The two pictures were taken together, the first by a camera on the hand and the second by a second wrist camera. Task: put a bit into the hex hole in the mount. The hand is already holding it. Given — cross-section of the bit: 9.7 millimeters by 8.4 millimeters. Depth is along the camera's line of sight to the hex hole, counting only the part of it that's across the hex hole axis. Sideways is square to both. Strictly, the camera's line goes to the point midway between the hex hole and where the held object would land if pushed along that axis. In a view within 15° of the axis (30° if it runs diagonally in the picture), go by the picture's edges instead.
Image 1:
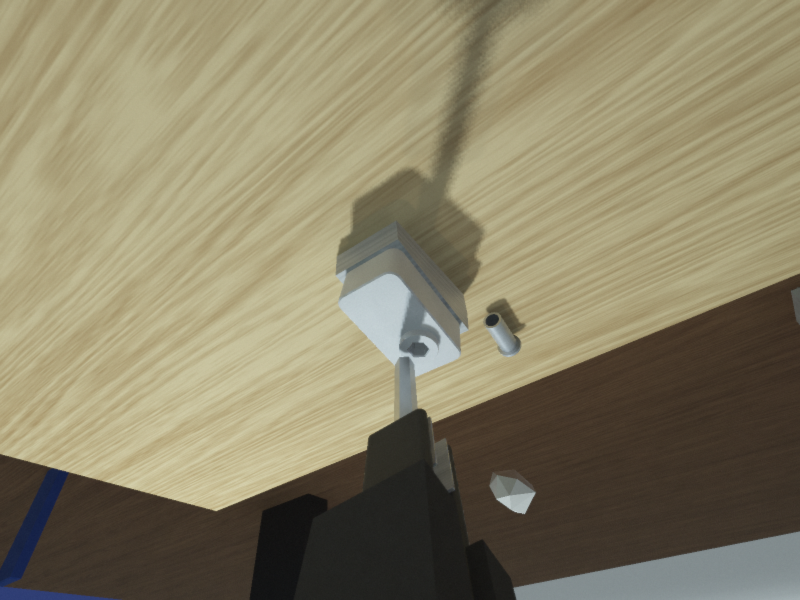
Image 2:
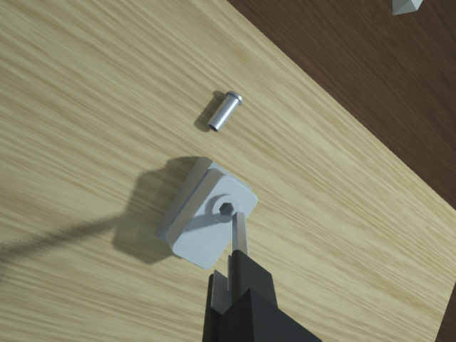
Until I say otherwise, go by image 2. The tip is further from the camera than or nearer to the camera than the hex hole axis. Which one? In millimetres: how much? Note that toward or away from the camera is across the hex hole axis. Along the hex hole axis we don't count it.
9 mm further
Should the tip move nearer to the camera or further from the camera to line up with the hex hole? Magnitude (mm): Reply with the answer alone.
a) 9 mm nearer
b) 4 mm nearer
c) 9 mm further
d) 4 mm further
a
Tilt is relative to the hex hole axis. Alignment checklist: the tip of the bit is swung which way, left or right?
right
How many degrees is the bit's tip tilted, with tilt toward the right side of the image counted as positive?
17°
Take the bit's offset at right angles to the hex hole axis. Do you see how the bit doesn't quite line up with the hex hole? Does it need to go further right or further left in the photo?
It needs to go further left.
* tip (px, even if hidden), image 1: x=404, y=363
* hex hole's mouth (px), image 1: x=418, y=349
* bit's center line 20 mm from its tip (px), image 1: x=405, y=382
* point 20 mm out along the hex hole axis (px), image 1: x=417, y=379
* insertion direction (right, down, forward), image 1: [0.07, -0.60, 0.80]
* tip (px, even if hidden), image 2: x=239, y=217
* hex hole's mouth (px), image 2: x=226, y=209
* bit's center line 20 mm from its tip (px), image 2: x=239, y=231
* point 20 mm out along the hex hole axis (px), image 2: x=237, y=220
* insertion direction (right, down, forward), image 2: [-0.36, -0.24, 0.90]
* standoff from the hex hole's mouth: 5 mm
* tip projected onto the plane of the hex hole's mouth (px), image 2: x=236, y=214
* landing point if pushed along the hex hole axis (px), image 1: x=405, y=357
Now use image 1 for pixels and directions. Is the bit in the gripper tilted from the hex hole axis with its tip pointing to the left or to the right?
left
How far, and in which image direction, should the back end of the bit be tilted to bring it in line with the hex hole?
3° to the left
